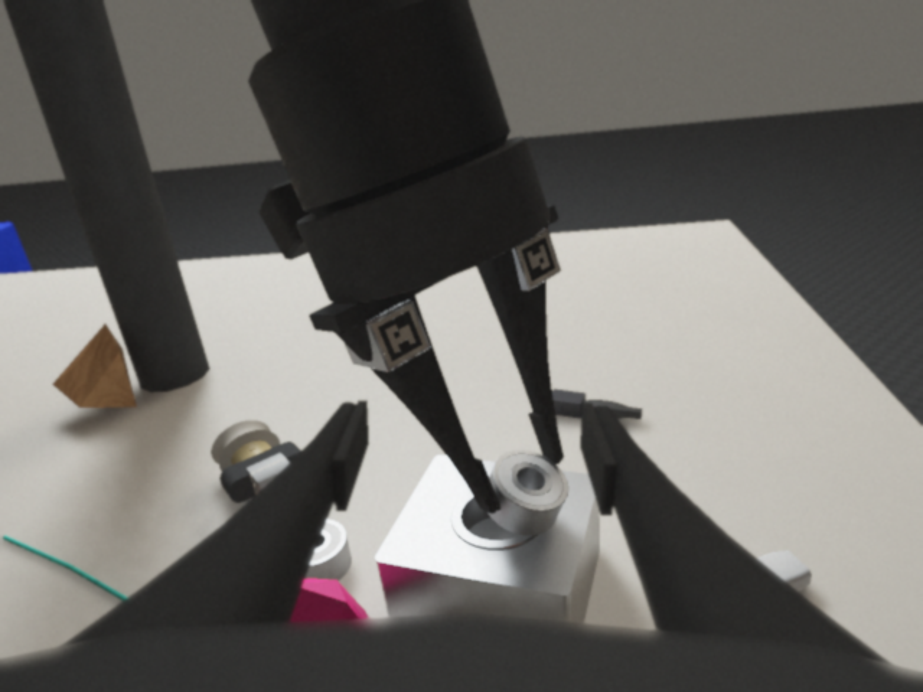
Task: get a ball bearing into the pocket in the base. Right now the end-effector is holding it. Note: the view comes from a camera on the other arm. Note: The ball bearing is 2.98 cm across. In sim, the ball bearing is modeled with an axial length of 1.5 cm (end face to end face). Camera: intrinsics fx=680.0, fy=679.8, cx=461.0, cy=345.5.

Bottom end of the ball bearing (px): (520, 503)
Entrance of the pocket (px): (498, 513)
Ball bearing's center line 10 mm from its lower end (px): (527, 486)
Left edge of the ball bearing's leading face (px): (483, 498)
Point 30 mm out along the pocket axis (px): (491, 452)
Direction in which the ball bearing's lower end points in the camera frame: [-0.23, 0.77, 0.59]
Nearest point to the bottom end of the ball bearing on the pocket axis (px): (496, 497)
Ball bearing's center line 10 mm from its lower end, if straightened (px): (518, 483)

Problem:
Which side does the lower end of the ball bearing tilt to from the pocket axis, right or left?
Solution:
Left

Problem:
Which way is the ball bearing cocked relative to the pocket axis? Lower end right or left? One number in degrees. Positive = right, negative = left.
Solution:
-19

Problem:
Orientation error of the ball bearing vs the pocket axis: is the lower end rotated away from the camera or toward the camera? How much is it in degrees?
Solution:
Away, 11°

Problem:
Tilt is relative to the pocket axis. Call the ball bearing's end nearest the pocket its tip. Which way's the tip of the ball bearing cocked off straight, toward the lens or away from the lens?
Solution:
Away

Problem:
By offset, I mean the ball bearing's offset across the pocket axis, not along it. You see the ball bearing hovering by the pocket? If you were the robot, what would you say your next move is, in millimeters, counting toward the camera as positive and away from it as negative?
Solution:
-4 mm
